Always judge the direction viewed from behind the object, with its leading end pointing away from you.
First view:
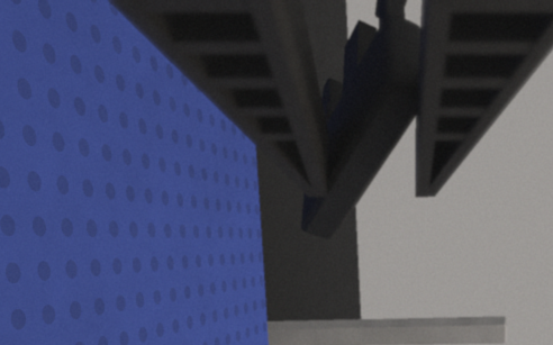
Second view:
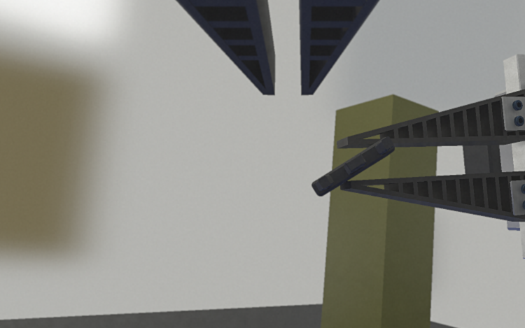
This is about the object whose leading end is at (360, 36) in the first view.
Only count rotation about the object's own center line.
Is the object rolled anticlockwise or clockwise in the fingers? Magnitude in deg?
27.7° clockwise
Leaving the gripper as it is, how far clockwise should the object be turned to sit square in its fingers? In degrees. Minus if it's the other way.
-27.7
